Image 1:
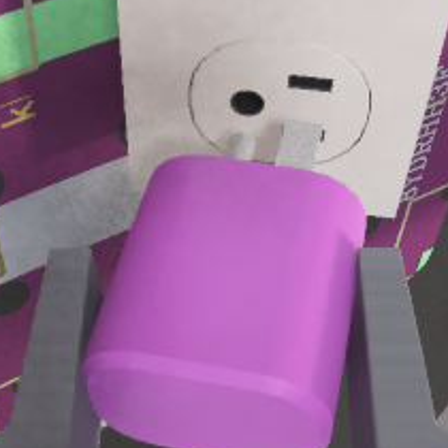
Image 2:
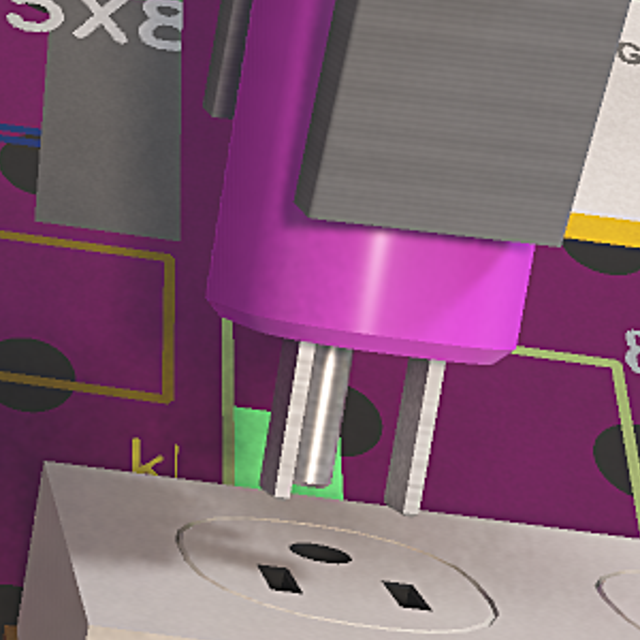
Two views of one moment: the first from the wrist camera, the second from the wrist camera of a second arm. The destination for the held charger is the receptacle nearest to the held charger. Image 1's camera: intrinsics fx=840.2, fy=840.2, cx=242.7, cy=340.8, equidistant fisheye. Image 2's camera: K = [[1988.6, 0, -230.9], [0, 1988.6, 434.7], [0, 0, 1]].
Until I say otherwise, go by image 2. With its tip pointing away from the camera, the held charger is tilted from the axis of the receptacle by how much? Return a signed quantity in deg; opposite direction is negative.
-6

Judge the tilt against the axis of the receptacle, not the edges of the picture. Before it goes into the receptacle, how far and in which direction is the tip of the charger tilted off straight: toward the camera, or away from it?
6° toward the camera

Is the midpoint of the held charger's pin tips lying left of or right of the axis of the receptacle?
Left

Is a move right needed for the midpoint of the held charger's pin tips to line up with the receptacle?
Yes

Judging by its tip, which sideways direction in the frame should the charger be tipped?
Left

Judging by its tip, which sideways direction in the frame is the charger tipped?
Right

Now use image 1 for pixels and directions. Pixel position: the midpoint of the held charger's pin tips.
(274, 145)

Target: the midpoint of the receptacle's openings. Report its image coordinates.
(279, 106)

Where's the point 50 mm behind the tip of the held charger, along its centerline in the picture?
(212, 381)

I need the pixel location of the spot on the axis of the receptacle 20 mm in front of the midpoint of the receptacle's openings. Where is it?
(271, 184)

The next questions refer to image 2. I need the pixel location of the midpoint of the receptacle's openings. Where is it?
(332, 570)

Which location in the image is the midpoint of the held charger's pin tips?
(322, 494)

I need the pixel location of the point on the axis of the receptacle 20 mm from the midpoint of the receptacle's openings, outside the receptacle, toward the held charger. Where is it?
(370, 382)

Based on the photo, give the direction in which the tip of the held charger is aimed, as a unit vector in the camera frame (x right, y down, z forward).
[-0.13, 0.98, 0.14]

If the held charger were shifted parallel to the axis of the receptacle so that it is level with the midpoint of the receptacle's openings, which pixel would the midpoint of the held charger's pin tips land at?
(307, 567)

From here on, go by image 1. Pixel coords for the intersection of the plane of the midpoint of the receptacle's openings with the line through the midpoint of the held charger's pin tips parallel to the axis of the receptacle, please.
(277, 116)
